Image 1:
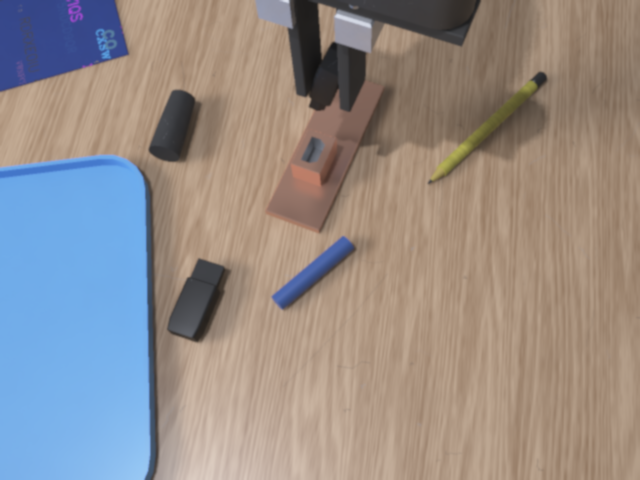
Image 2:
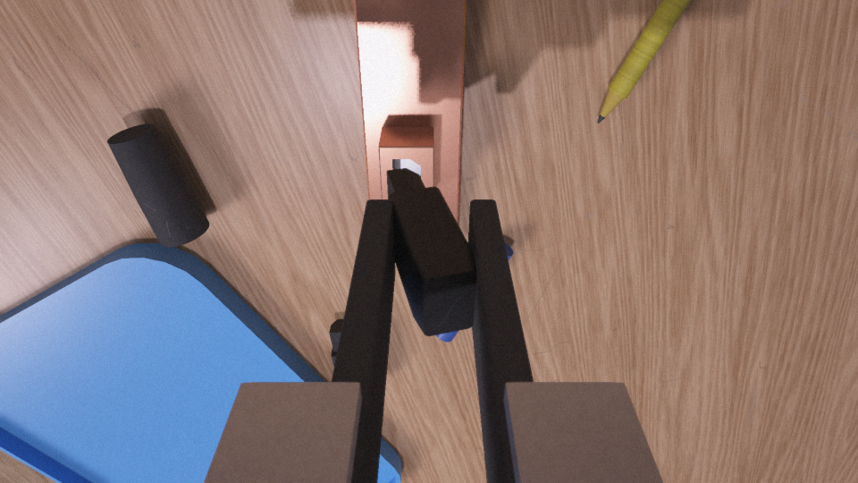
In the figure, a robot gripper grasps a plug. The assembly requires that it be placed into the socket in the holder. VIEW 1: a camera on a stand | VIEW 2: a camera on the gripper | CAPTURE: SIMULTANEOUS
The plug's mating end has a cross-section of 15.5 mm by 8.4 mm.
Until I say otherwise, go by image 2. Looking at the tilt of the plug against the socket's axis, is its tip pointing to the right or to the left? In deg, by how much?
Left, 15°
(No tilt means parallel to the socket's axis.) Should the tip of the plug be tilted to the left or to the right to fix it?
The tip should be tilted to the right.
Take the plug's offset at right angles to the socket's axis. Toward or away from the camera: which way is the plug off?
Toward the camera
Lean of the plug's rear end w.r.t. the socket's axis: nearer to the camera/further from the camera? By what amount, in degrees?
Further, 1°
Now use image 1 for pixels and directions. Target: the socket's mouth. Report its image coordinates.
[313, 150]
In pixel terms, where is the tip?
[321, 98]
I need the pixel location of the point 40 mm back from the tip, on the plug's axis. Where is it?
[335, 61]
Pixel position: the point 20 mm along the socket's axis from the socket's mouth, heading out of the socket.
[311, 132]
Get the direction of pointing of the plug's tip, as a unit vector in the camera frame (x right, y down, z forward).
[-0.17, 0.24, 0.96]
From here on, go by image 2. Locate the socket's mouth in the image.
[407, 181]
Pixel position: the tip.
[403, 193]
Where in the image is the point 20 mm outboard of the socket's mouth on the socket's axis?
[404, 214]
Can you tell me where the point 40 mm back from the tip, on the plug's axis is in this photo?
[446, 295]
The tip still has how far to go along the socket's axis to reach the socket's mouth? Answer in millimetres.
32 mm
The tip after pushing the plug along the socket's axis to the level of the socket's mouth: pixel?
[407, 142]
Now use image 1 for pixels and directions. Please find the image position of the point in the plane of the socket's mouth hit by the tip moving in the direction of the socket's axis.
[323, 130]
